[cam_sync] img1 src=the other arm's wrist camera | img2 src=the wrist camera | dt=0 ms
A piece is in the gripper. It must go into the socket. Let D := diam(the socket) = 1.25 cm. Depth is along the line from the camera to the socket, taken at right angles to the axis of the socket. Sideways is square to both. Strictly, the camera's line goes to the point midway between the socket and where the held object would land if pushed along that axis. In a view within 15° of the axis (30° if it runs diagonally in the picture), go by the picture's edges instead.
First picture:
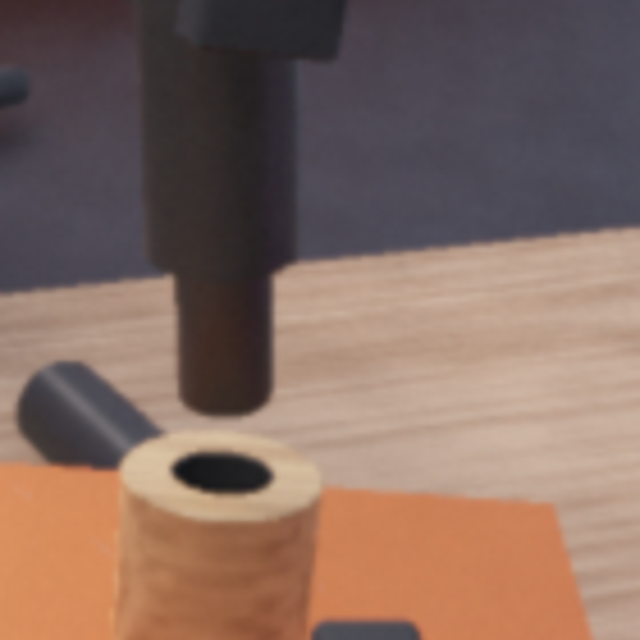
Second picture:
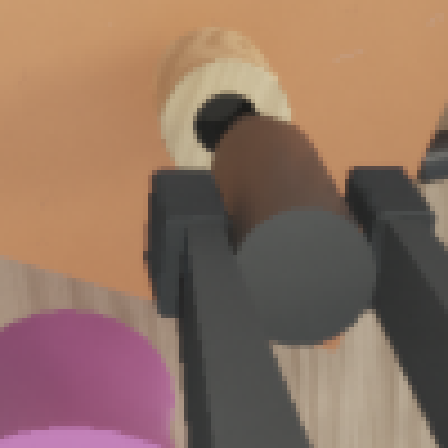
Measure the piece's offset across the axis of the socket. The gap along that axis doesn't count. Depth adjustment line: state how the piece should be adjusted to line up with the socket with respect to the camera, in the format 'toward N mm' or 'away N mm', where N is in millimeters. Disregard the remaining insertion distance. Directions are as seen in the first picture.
toward 4.2 mm

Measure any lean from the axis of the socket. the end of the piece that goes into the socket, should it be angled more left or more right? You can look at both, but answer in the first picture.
left

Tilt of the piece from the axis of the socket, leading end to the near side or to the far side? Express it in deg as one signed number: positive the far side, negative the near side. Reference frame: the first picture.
6
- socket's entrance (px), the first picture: (222, 472)
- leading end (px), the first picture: (225, 396)
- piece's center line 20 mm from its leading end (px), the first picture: (223, 251)
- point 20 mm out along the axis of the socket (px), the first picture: (234, 323)
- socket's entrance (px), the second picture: (226, 124)
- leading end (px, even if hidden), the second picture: (254, 144)
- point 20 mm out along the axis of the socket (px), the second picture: (241, 160)
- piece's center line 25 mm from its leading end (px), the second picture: (267, 178)
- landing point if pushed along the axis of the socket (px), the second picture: (247, 129)
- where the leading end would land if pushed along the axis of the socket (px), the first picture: (220, 457)

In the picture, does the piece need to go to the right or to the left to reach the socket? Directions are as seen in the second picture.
It needs to go to the left.

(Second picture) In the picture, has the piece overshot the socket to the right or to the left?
It has overshot to the right.
